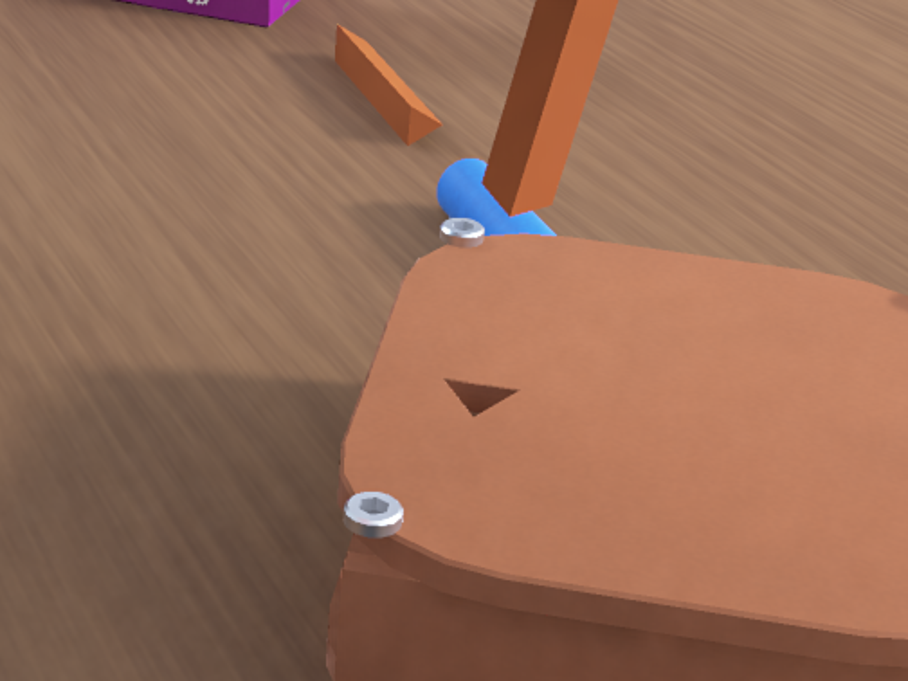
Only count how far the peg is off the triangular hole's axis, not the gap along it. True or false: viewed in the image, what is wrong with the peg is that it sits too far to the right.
True
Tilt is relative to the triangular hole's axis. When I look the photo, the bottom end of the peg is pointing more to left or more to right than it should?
left
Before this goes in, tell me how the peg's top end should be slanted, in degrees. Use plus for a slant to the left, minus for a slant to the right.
+9.6°
